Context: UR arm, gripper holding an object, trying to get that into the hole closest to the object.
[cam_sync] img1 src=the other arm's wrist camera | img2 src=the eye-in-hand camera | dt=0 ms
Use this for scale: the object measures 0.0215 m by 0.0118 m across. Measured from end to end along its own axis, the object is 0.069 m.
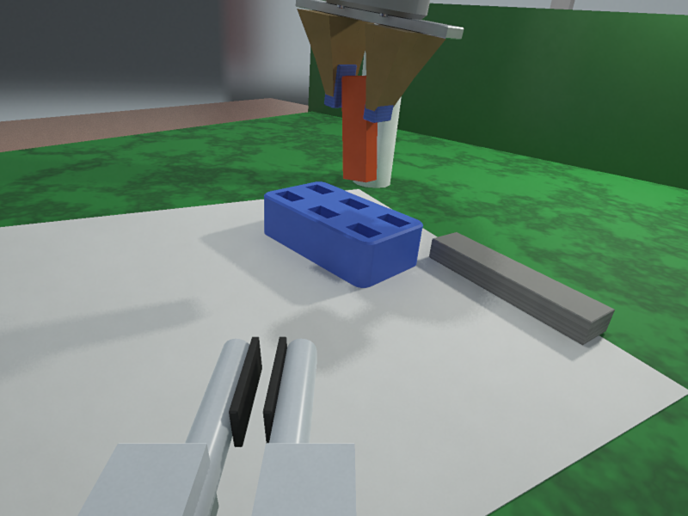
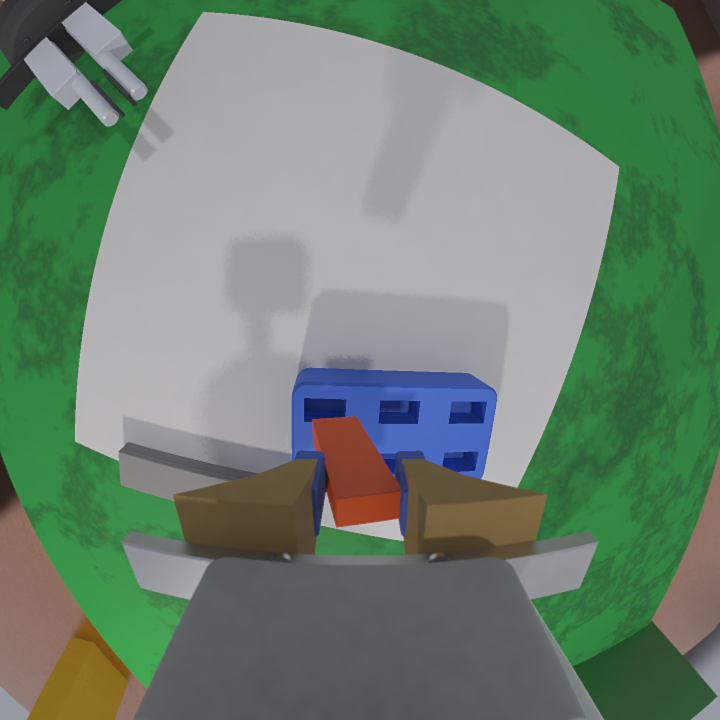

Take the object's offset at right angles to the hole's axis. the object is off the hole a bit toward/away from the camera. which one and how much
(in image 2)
toward, 4.4 mm
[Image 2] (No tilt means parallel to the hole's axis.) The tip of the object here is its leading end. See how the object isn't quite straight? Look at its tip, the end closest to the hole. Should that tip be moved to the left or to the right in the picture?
Right
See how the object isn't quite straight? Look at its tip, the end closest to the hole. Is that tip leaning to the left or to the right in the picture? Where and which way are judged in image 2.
Left
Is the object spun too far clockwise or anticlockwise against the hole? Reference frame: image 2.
anticlockwise
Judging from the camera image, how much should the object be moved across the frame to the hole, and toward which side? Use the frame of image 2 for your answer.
4.7 mm toward the left
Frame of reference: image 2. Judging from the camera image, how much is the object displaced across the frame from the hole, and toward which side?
4.7 mm toward the right
